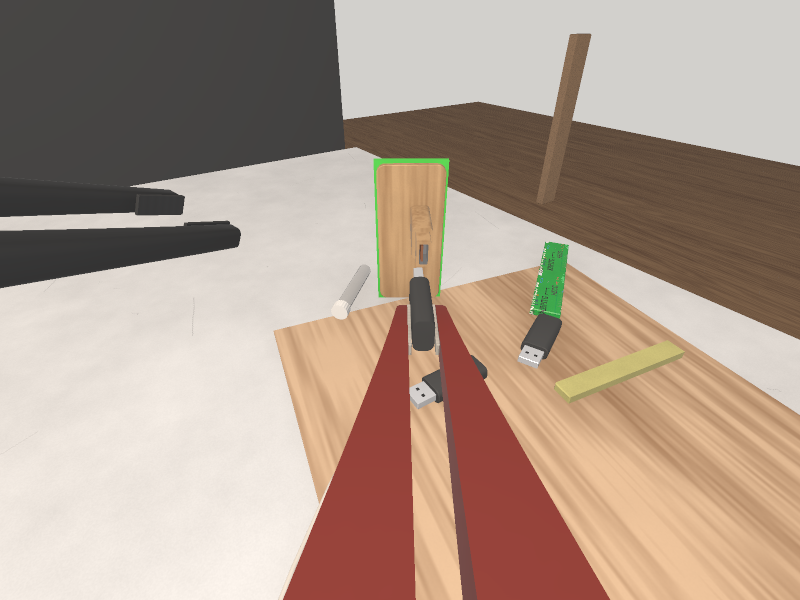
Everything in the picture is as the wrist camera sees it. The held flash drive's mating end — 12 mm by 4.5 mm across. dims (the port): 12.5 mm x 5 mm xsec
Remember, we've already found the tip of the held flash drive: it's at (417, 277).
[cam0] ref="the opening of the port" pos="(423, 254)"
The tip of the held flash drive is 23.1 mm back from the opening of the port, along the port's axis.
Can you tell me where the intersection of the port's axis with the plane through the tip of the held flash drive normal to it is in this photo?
(426, 276)

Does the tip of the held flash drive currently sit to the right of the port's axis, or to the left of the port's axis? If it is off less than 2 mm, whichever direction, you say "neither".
Left

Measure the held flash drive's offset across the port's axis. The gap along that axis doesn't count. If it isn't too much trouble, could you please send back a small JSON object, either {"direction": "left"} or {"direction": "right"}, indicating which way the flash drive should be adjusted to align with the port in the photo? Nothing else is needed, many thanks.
{"direction": "right"}

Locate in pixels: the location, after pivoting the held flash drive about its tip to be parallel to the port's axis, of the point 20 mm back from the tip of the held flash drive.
(419, 300)

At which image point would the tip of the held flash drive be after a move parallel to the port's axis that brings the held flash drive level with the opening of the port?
(415, 255)

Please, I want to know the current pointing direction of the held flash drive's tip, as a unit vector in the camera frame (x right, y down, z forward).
[-0.02, -0.57, 0.82]
